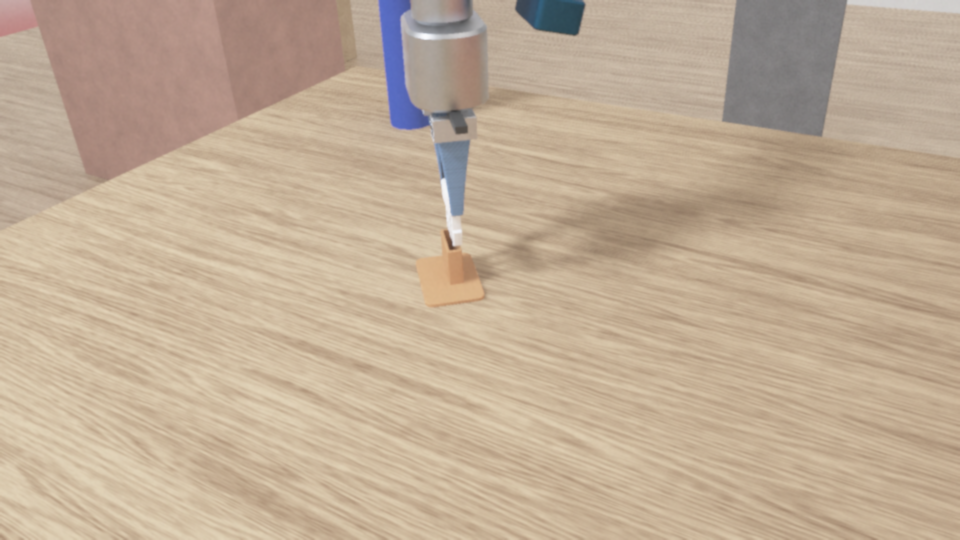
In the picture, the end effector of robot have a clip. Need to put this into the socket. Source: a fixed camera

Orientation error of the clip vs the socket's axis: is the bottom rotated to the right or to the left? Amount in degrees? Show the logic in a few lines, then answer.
Bottom at (455, 236)
10 mm back along its center line: (454, 225)
If it were straight, that would be at (454, 225)
The difference has a component of 0.2 px to the left
At about 1.25 px/mm, that's 0.2 / 1.25 = 0.2 mm
Its rear end leans asin(0.2 / 10) = 1° that way, so its bottom points to the right
Final answer: 1° right
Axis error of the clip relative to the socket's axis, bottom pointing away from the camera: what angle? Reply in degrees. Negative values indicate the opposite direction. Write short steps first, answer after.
If it were straight, the clip would be seen about 61° from end-on
It's seen about 61° from end-on
Its rear end leans 61 - 61 = 0°
Final answer: 0
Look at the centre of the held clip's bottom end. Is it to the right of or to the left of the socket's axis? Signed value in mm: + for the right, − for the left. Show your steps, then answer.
Bottom at (455, 236), socket at (450, 239)
Gap along the axis ≈ 2.5 mm
Pushed straight in, it lands at (455, 239)
Its miss has a component of 4.5 px to the right
Scale that way ≈ 1.24 px/mm
Offset = 4.5 / 1.24 = 3.6 mm
Final answer: 3.6
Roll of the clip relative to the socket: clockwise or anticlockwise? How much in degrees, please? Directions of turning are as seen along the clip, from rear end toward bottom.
0°
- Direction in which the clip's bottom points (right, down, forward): [0.06, 0.85, 0.52]
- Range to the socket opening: 65.9 cm
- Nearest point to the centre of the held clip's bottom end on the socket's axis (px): (450, 236)
